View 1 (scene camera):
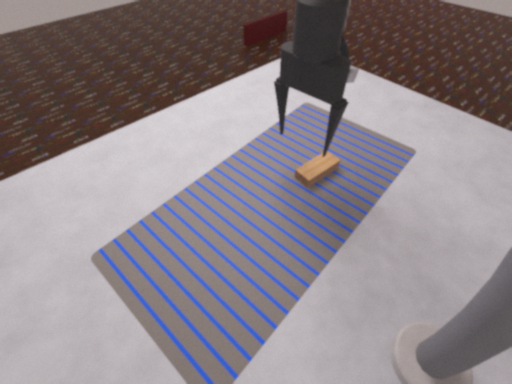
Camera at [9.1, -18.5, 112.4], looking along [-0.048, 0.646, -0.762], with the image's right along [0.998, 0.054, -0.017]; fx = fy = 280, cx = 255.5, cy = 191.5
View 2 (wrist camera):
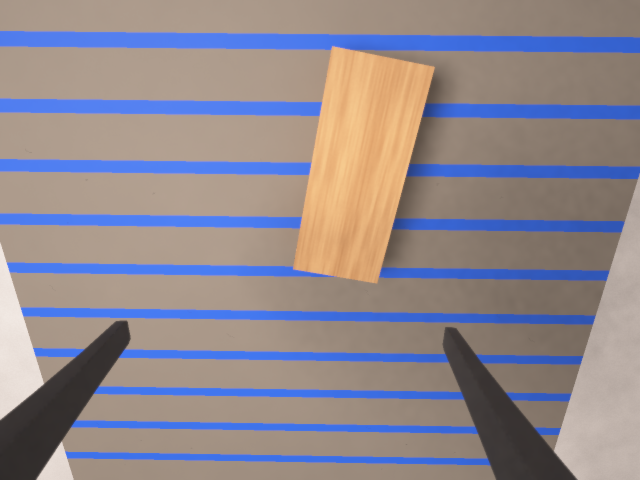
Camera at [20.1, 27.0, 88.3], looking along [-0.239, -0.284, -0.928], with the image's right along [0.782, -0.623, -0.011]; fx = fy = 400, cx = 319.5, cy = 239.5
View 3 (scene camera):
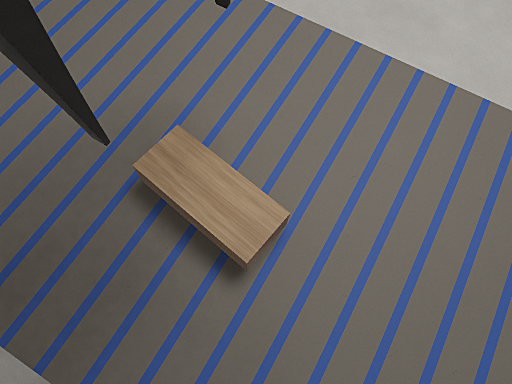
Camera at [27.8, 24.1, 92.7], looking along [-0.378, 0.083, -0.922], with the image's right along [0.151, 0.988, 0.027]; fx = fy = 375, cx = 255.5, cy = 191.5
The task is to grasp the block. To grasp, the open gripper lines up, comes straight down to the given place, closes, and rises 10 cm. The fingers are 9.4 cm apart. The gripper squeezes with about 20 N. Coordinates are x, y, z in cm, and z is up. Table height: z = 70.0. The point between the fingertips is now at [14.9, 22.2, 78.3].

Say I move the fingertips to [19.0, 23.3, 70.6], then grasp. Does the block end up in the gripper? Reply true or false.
true

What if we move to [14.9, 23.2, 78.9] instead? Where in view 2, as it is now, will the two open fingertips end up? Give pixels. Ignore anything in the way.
[92, 318] and [430, 324]

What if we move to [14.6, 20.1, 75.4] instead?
[200, 325] and [447, 330]
